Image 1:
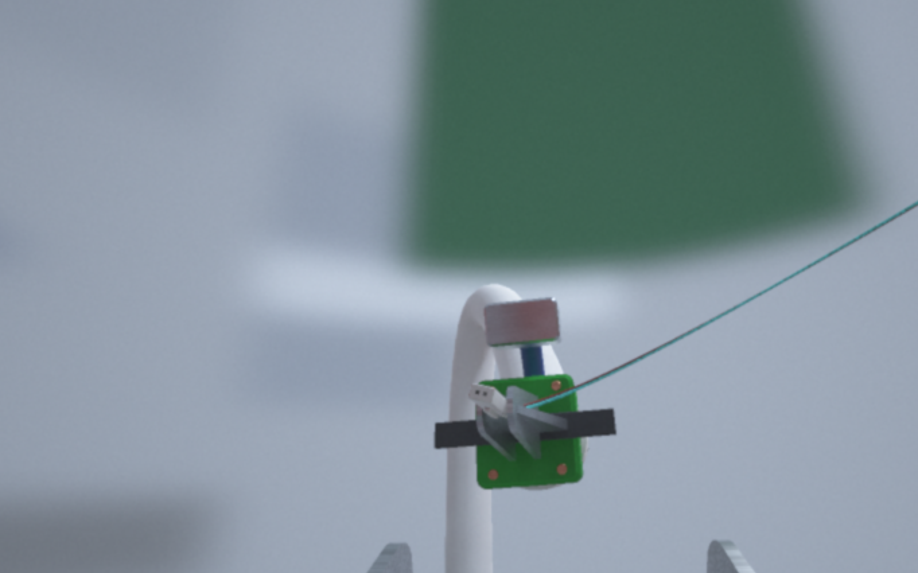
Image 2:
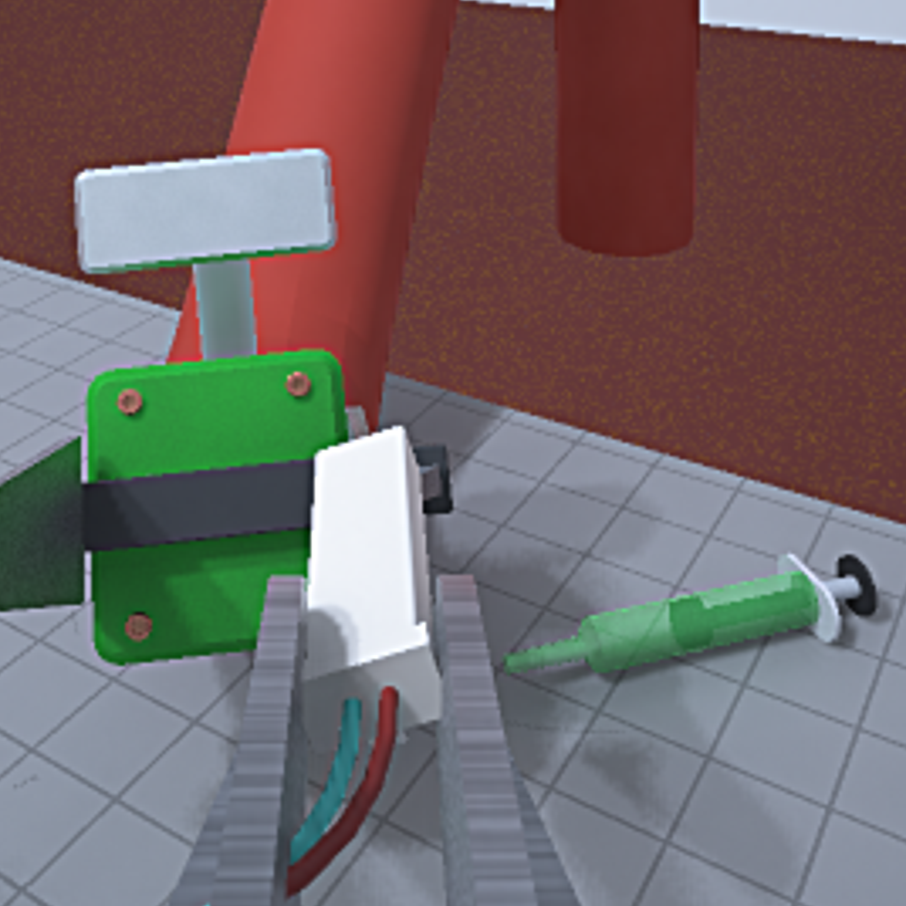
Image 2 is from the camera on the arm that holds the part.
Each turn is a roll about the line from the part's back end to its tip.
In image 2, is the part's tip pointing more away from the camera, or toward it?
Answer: Away
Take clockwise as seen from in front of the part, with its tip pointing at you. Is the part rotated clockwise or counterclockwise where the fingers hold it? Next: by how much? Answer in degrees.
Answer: Clockwise, 18°
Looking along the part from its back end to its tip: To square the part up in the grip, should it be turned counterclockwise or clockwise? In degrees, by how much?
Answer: Clockwise, 18°
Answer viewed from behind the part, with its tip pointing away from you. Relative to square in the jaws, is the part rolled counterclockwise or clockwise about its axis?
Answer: Counterclockwise
